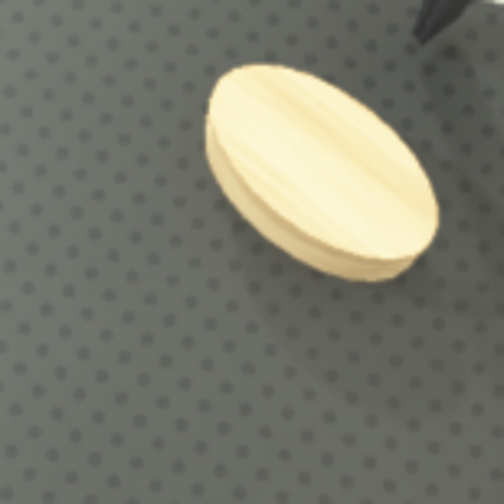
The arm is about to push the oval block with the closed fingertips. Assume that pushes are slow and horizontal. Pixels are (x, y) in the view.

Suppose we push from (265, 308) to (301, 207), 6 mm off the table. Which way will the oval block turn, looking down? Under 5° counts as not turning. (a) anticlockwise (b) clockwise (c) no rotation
c
